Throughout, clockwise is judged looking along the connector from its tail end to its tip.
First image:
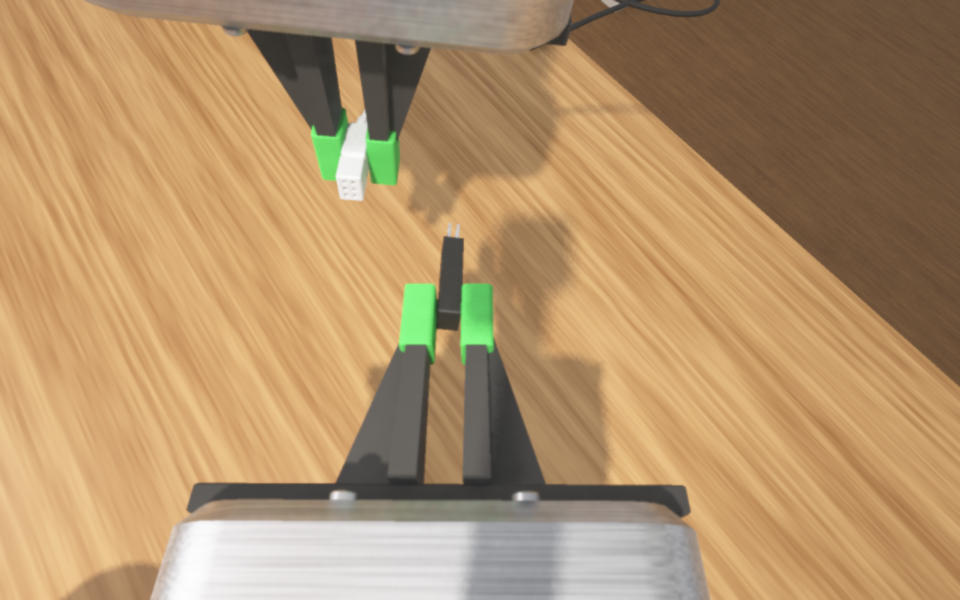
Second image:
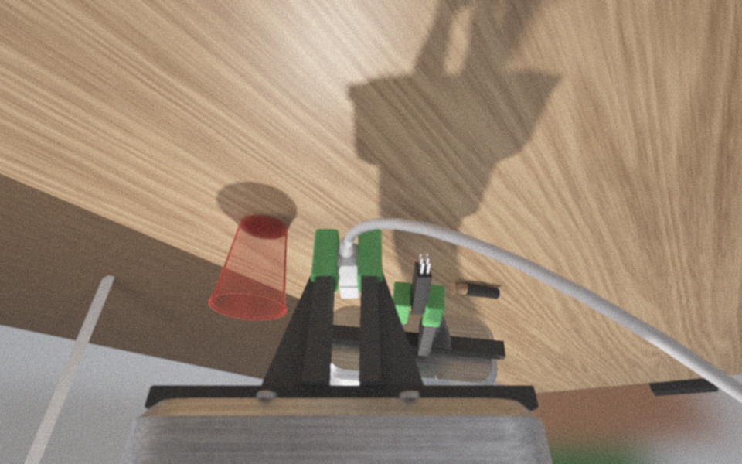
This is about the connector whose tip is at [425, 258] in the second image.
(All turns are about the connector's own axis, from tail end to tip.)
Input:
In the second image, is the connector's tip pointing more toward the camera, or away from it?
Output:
Toward
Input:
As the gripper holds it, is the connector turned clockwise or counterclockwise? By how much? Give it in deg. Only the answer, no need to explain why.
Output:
Clockwise, 8.7 degrees
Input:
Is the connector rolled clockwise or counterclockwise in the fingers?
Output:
Clockwise
